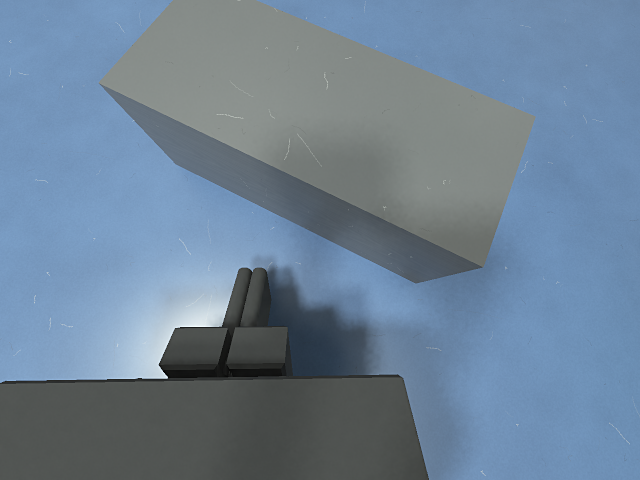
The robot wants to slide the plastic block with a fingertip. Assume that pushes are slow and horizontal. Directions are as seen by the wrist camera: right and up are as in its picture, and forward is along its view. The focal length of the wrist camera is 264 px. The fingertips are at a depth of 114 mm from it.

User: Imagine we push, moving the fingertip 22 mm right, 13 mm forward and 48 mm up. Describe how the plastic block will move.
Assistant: It slides along with almost no turn.
